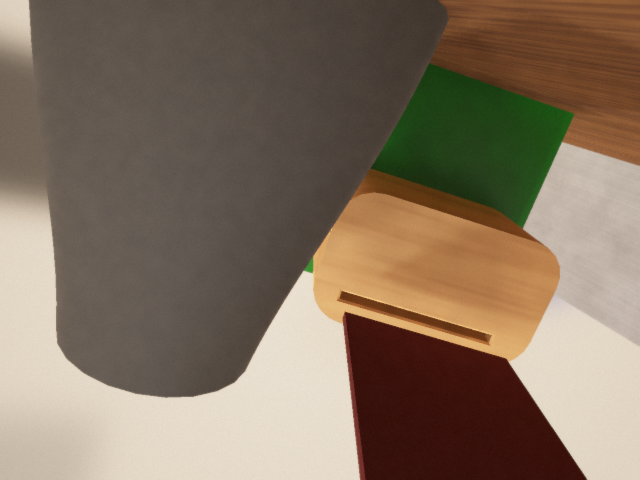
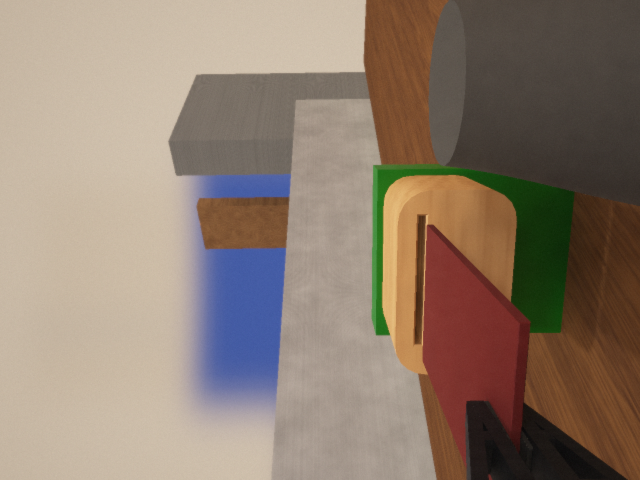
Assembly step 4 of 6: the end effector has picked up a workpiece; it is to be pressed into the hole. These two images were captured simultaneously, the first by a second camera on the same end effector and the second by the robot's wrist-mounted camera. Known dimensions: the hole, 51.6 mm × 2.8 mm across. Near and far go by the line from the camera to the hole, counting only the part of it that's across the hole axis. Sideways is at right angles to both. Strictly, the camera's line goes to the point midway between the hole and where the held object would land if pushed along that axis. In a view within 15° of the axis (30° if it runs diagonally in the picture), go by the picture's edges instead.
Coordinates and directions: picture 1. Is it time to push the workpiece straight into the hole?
Yes. It's lined up and straight, so push it straight in.
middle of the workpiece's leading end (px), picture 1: [425, 338]
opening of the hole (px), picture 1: [417, 318]
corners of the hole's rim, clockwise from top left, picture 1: [342, 291], [492, 336], [489, 343], [339, 299]
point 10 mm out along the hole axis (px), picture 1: [423, 332]
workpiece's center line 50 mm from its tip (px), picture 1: [473, 454]
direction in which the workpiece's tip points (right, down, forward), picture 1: [-0.01, -0.30, 0.95]
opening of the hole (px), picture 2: [420, 282]
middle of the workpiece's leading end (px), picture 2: [427, 294]
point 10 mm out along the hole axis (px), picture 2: [425, 291]
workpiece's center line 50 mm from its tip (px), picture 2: [464, 358]
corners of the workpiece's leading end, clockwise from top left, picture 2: [426, 224], [433, 224], [428, 360], [422, 360]
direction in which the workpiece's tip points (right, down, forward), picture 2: [0.00, -0.24, 0.97]
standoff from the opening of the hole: 13.5 mm
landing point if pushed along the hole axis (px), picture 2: [420, 282]
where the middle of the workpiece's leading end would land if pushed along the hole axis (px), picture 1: [417, 318]
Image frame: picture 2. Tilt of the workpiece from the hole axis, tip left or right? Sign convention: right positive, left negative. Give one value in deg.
0
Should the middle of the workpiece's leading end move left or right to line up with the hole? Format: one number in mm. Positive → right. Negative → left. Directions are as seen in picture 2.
0.0
